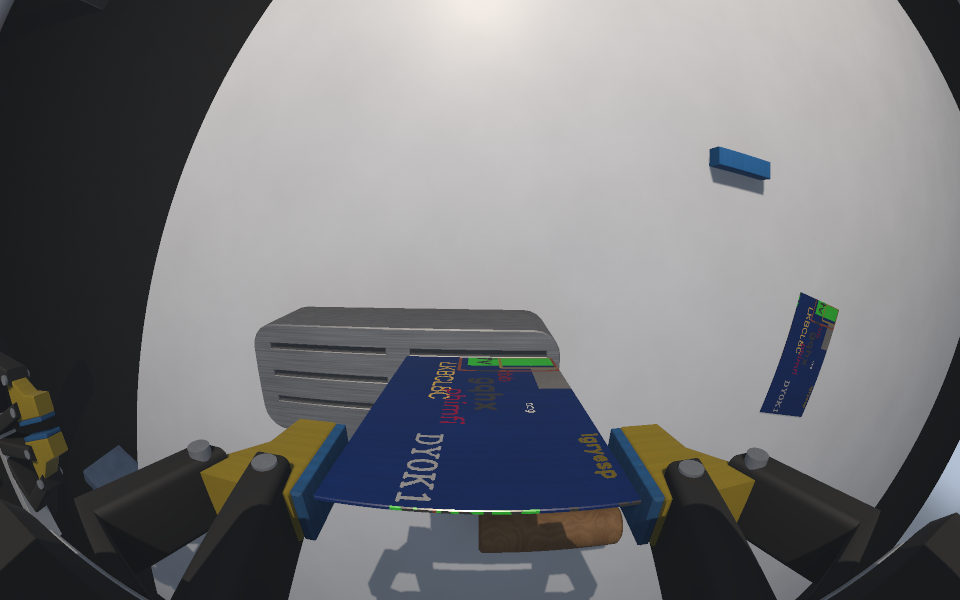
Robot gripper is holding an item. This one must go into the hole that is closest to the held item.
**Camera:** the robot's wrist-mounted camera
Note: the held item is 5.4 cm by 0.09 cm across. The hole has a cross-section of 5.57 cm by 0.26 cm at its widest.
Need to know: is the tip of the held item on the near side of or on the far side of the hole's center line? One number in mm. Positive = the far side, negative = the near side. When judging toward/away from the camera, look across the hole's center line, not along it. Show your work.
Leading end at (479,358), hole at (478,353)
Gap along the axis ≈ 12.7 mm
Pushed straight in, it lands at (479,347)
Its miss has a component of 5.9 px to the near side
Scale that way ≈ 2.35 px/mm
Offset = 5.9 / 2.35 = 2.5 mm
Answer: -2.5
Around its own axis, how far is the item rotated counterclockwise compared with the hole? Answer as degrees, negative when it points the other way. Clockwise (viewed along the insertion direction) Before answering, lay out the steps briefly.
Across its leading end, its midline runs from (410,357) to (547,359)
Matched to the hole, that would run from (410,357) to (547,359)
So it's rolled about 0°
Answer: 0
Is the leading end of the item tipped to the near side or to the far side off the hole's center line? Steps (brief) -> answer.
Leading end at (479,358)
50 mm back along its center line: (478,416)
If it were straight, that would be at (478,427)
The difference has a component of 10.0 px to the near side
At about 3.53 px/mm, that's 10.0 / 3.53 = 2.8 mm
Its rear end leans asin(2.8 / 50) = 3° that way, so its leading end points to the far side
Answer: Far side
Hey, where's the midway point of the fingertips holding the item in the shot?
(478,453)
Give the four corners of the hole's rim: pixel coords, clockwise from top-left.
(409,349), (546,351), (546,357), (410,355)
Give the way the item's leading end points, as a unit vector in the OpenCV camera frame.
[0.00, -0.15, 0.99]
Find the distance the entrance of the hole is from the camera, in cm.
15.1 cm
